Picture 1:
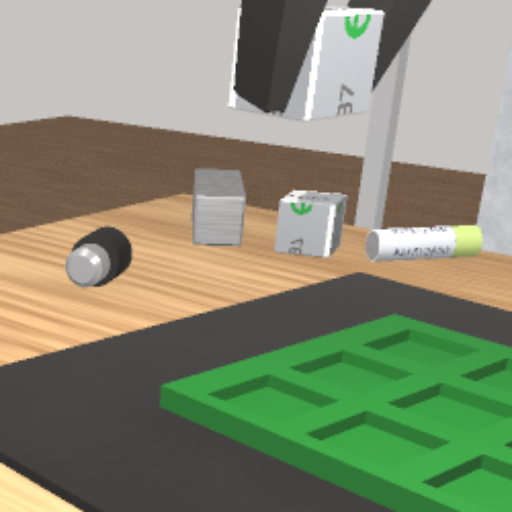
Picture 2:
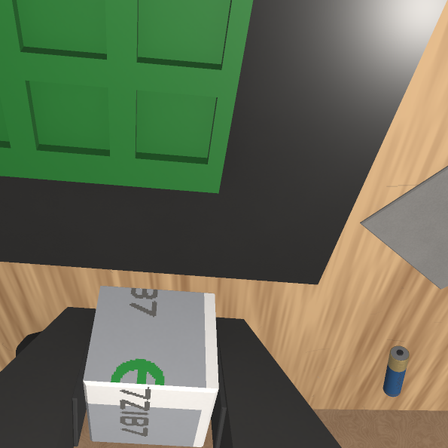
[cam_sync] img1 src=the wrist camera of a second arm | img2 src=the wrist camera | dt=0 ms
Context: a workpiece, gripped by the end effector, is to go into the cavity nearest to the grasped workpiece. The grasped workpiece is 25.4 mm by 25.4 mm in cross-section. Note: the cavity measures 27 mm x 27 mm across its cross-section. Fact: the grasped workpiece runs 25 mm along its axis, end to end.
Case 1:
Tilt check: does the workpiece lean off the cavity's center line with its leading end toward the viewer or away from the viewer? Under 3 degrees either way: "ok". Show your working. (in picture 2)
If it were straight, the workpiece would be seen about 55° from end-on
It's seen about 53° from end-on
Its rear end leans 55 - 53 = 2° toward the viewer, so its leading end points away from the viewer
Answer: ok
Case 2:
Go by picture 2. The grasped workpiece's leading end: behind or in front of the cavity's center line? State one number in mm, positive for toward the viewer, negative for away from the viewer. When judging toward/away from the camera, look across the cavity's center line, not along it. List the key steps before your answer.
Picture 2: leading end at (155,322), cavity at (174,129)
Picture 1: leading end at (297,111), cavity at (272,397)
Let g be the gap along the axis, d the offset away from picture 2's camera, and s the offset to the right in picture 2
s ≈ -1.5 mm
In picture 2 it looks 45.1 mm out along the axis: 0.53 g + 0.85 d + 0.01 s = 45.1
In picture 1 it looks 75.1 mm out along the axis: 0.93 g + 0.23 d - 0.29 s = 75.1
Solving: g = 79.4 mm, d = 3.6 mm
Answer: -3.6
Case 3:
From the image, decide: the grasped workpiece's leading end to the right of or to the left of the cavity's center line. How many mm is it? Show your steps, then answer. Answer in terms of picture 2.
Leading end at (155,322), cavity at (174,129)
Gap along the axis ≈ 79.3 mm
Pushed straight in, it lands at (169,139)
Its miss has a component of 4.3 px to the left
Scale that way ≈ 2.83 px/mm
Offset = 4.3 / 2.83 = 1.5 mm
Answer: left, 1.5 mm
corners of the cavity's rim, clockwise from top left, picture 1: (207,393), (268,374), (339,400), (277,422)
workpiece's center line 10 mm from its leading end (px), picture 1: (302,70)
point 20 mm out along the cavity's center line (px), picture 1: (280,331)
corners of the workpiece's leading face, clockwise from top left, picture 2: (103,285), (211,293), (199,353), (106,347)
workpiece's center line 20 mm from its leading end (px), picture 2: (150,398)
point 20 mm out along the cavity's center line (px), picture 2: (171,163)
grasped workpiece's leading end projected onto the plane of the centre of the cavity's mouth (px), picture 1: (265,391)
